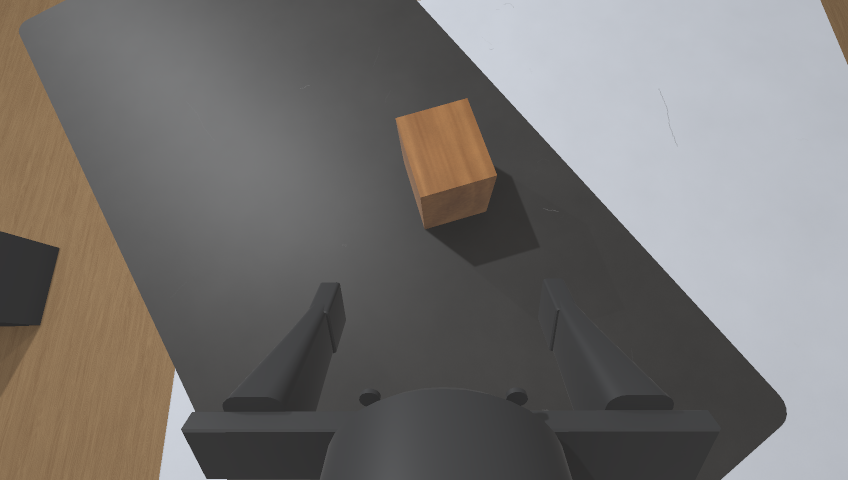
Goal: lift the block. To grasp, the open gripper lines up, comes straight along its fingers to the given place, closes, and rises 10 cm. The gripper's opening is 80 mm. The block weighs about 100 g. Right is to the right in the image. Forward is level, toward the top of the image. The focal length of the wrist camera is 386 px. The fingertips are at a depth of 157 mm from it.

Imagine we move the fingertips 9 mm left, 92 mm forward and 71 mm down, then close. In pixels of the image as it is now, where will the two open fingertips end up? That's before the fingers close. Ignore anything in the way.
(364, 175) and (486, 172)

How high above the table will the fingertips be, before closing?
48 mm

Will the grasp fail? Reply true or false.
true

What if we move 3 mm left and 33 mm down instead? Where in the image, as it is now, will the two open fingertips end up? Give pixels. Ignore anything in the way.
(353, 311) and (516, 308)

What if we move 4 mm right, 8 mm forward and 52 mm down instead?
(374, 299) and (521, 297)

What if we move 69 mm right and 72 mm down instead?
(491, 317) and (631, 316)

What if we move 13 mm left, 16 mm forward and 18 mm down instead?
(328, 272) and (499, 269)
